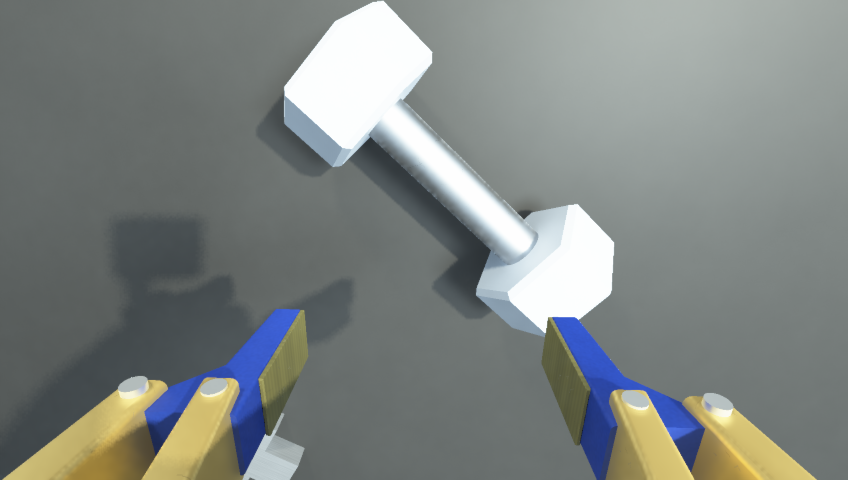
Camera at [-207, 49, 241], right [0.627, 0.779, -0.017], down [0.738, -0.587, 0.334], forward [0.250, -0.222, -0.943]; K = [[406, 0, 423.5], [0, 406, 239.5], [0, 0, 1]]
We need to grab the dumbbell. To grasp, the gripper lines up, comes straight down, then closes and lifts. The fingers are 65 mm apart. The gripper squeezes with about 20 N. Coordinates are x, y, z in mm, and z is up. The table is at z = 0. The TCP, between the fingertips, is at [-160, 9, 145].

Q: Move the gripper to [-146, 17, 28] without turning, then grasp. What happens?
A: A finger hits the dumbbell on the way in.

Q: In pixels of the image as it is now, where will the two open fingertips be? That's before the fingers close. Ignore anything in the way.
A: [396, 226] and [514, 229]

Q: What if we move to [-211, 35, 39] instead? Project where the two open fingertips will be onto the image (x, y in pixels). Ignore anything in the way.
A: [334, 107] and [471, 110]

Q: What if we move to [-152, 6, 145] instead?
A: [317, 358] and [549, 365]
